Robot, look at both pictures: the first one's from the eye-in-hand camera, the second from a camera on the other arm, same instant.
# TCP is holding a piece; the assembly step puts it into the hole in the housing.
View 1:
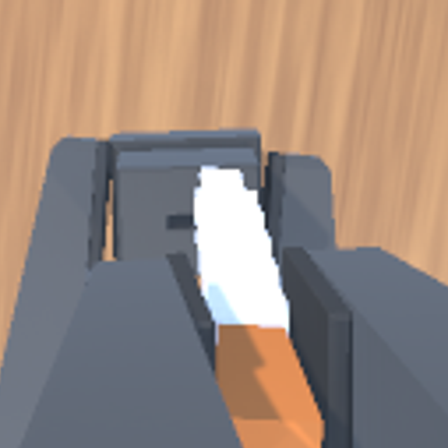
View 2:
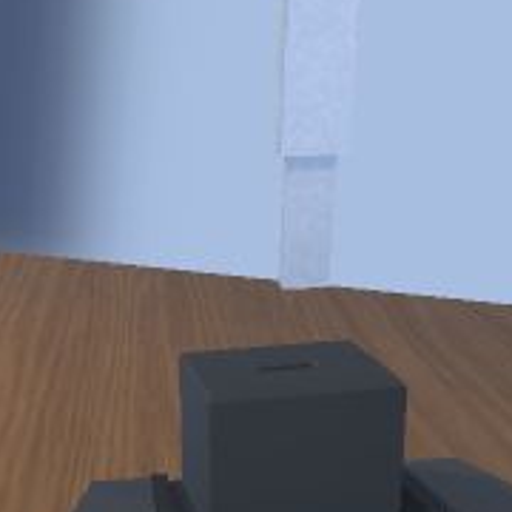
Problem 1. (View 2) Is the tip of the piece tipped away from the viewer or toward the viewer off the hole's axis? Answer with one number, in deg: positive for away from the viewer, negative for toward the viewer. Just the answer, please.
6

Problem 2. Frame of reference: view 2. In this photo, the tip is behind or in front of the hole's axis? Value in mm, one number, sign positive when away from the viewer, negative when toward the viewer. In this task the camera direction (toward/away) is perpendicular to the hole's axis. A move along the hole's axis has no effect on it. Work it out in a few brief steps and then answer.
View 2: tip at (303, 286), hole at (286, 366)
View 1: tip at (219, 172), hole at (189, 222)
Let g be the gap along the axis, d the offset away from view 2's camera, and s the offset to the right in view 2
s ≈ 1.6 mm
In view 2 it looks 8.2 mm out along the axis: 0.95 g + 0.31 d = 8.2
In view 1 it looks -5.8 mm out along the axis: 0.21 g - 0.91 d + 0.35 s = -5.8
Solving: g = 5.9 mm, d = 8.4 mm
Answer: 8.4

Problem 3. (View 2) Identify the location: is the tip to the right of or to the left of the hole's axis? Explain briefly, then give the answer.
Tip at (303, 286), hole at (286, 366)
Gap along the axis ≈ 5.9 mm
Pushed straight in, it lands at (302, 341)
Its miss has a component of 15.7 px to the right
Scale that way ≈ 10.01 px/mm
Offset = 15.7 / 10.01 = 1.6 mm
Answer: right

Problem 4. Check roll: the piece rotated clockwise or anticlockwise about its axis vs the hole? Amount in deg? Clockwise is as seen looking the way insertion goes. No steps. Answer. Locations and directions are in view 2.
clockwise, 4°
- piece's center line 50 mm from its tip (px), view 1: (248, 331)
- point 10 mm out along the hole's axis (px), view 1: (190, 239)
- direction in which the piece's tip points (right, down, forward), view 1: [0.05, -0.28, 0.96]
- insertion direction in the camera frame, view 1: [0.05, -0.17, 0.98]
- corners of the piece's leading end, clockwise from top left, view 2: (279, 285), (326, 283), (328, 287), (281, 289)
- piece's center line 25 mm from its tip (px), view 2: (317, 26)
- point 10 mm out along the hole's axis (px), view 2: (287, 264)
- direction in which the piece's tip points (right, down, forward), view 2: [0.02, 0.89, 0.45]
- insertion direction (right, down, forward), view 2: [0.03, 0.94, 0.35]
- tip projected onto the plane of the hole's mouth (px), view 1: (217, 164)
